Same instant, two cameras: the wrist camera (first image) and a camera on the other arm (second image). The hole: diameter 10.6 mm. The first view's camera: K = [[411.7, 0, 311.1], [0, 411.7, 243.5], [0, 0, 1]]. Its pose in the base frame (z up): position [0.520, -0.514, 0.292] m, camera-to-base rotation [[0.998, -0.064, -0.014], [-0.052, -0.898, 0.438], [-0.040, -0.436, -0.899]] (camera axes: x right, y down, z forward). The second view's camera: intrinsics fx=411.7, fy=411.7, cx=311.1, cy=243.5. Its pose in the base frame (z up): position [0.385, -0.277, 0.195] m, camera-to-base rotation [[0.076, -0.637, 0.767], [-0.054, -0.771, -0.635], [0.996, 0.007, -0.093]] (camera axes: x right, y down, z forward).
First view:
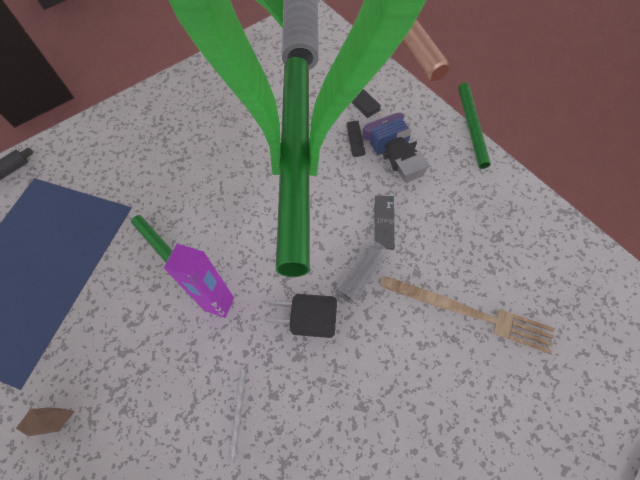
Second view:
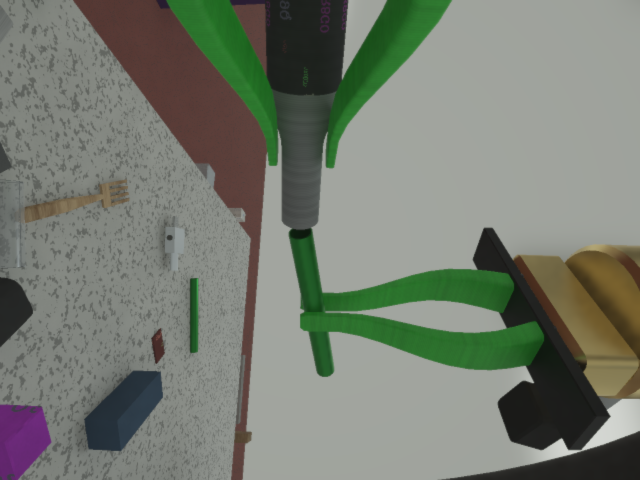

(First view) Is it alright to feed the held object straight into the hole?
Not yet. Swing the held object's tail end 10 deg away from the camera, pivoting on its tip. Move the held object 1.5 mm right. Then push it straight in.
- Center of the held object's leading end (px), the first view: [296, 68]
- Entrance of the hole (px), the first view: [300, 58]
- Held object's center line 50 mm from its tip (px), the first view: [294, 163]
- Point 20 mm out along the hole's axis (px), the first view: [300, 98]
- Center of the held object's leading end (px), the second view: [300, 232]
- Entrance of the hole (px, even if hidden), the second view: [299, 218]
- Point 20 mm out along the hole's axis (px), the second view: [298, 257]
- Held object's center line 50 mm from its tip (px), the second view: [315, 317]
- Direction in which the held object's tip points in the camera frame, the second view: [-0.13, -0.79, -0.59]
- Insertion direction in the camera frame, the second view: [0.04, -0.80, -0.60]
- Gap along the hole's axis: 5.5 mm
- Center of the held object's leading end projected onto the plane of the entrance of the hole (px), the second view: [300, 220]
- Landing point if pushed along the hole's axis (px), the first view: [296, 57]
